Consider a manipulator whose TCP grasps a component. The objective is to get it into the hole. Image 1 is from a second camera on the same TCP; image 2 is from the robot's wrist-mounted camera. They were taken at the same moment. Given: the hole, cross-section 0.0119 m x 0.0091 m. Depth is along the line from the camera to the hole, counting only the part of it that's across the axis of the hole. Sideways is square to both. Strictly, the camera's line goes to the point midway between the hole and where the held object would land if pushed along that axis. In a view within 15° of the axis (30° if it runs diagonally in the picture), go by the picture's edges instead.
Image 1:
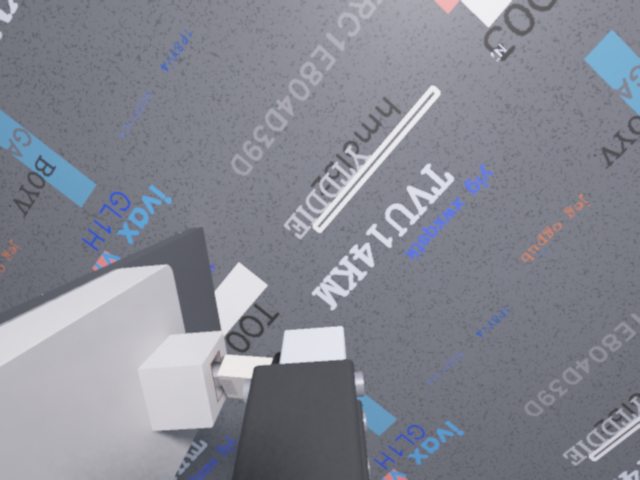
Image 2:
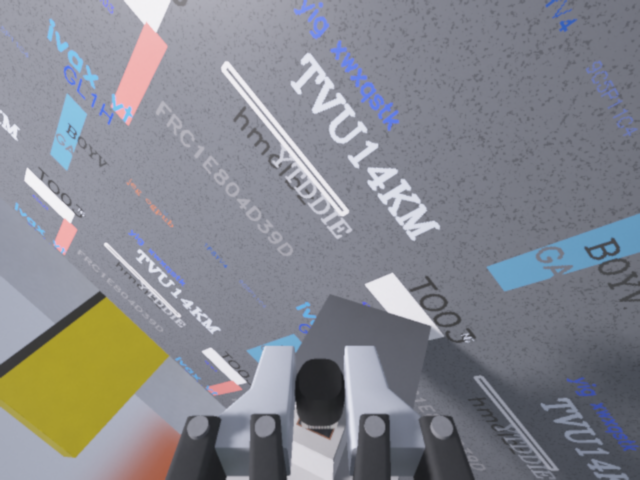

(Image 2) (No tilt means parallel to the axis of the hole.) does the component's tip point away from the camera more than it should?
yes
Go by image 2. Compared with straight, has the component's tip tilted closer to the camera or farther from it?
Farther from the camera.
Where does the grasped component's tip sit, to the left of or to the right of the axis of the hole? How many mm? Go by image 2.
0.7 mm right
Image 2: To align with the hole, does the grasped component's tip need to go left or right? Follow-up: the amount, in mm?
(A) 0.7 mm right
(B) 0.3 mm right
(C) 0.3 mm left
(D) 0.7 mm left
D
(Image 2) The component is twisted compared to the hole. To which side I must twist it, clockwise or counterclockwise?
Clockwise
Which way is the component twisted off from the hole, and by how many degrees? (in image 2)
Counterclockwise, 24°
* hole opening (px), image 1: (218, 375)
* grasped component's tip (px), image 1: (226, 376)
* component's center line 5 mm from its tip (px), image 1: (241, 377)
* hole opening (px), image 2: (317, 421)
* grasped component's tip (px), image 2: (319, 418)
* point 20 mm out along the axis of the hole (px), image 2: (317, 389)
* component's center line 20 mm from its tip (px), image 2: (319, 395)
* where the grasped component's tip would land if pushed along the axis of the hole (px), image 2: (319, 421)
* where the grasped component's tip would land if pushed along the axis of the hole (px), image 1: (219, 376)
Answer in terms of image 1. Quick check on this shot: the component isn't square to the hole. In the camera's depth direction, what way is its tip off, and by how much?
Away from the camera, 4°
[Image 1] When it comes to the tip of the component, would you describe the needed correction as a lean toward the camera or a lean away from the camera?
Toward
